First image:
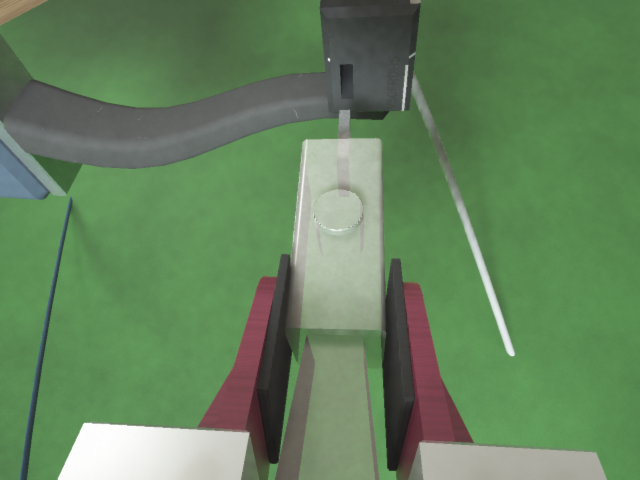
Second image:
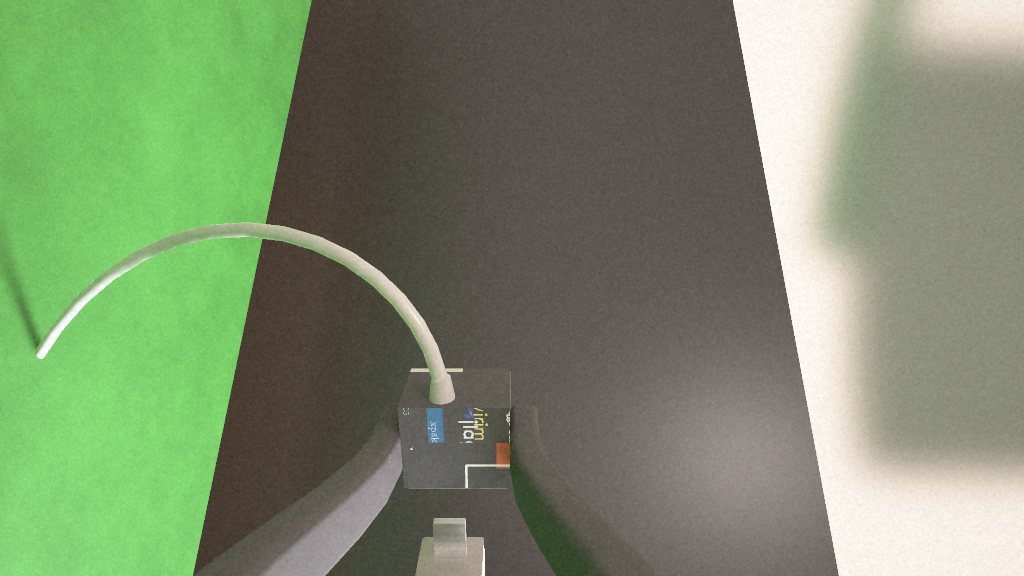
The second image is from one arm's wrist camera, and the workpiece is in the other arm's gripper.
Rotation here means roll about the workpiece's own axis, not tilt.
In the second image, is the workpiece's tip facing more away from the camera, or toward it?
toward
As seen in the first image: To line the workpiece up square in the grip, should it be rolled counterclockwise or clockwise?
clockwise
